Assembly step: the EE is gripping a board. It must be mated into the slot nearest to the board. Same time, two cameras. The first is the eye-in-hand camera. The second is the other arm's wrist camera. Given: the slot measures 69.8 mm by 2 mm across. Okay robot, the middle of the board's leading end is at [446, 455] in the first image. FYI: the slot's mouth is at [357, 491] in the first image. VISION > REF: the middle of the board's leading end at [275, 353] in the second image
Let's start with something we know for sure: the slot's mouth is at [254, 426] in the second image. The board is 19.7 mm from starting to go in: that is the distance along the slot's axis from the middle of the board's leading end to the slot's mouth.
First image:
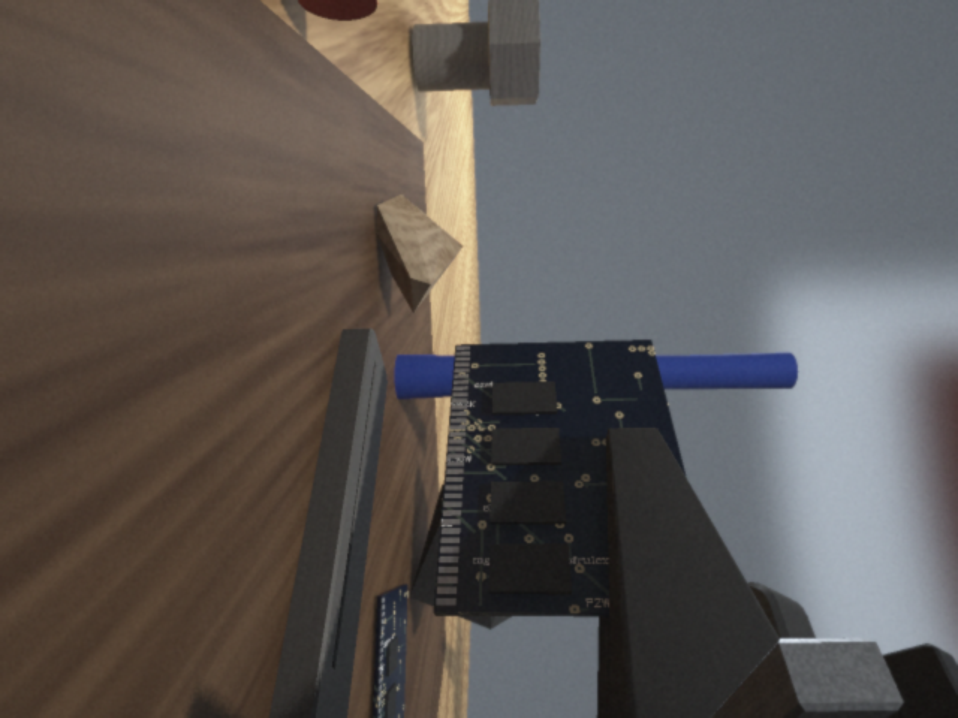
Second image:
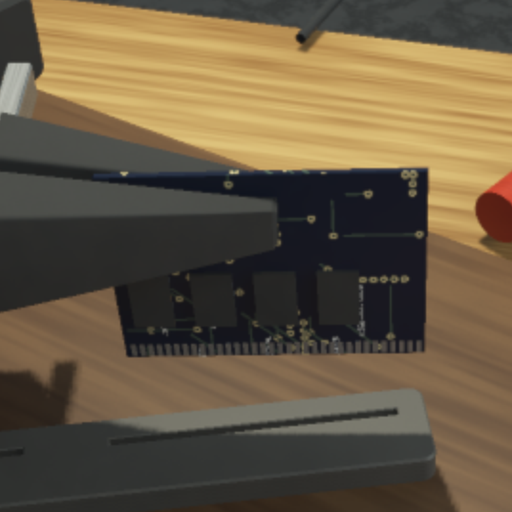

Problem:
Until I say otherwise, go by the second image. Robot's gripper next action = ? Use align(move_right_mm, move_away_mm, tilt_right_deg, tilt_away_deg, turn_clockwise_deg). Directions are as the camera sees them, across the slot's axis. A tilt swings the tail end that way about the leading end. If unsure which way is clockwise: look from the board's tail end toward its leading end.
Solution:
align(-6.3, -4.2, 1, -2, -8)
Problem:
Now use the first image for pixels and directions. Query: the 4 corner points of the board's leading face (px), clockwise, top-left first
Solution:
[454, 348], [455, 352], [434, 608], [433, 604]
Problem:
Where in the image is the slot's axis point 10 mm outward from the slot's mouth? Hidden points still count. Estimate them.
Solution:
[403, 491]
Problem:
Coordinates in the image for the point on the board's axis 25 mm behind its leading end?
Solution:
[560, 454]
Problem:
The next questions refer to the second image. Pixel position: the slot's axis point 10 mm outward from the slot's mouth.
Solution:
[251, 397]
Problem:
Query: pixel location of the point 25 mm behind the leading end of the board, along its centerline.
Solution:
[268, 268]
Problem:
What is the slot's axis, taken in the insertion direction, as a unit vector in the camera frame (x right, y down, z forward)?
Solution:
[0.02, 0.68, 0.74]
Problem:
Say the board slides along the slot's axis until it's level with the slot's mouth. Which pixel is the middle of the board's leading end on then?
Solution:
[279, 411]
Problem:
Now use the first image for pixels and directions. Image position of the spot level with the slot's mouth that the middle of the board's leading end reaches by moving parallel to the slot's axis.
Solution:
[358, 456]
